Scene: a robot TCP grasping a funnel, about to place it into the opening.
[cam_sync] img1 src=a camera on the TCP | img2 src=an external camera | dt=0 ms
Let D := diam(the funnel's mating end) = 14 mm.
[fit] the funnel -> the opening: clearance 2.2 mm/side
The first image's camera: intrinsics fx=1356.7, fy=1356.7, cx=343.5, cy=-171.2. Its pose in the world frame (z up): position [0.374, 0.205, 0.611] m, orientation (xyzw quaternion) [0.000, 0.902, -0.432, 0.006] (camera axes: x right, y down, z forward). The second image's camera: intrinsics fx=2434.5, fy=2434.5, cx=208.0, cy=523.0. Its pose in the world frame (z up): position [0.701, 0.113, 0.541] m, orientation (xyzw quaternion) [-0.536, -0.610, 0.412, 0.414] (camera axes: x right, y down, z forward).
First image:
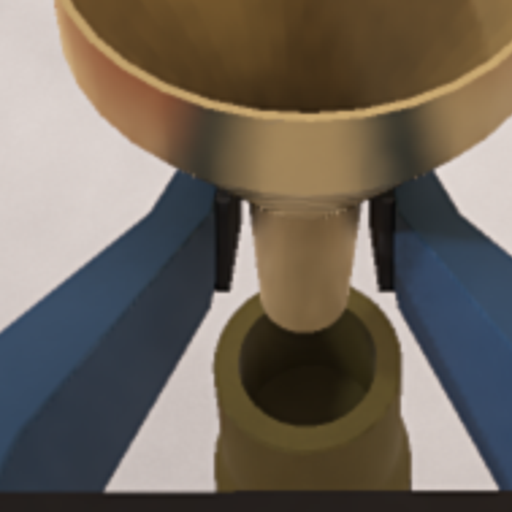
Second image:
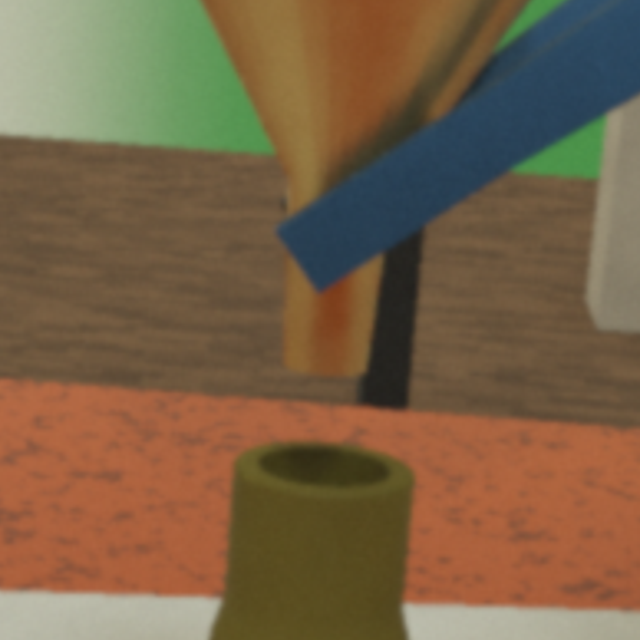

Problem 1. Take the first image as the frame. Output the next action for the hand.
It's lined up and straight, so guide it straight in.
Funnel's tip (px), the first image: [304, 291]
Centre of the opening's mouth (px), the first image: [307, 359]
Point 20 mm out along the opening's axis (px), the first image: [303, 273]
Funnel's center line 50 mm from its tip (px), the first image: [307, 21]
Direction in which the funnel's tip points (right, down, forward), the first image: [-0.02, 0.78, 0.63]
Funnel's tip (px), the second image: [324, 366]
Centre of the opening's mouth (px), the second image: [324, 466]
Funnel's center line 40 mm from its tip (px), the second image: [350, 68]
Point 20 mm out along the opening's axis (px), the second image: [336, 325]
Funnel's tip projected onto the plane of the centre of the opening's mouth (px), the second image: [316, 466]
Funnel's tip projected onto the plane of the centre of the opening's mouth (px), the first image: [307, 351]
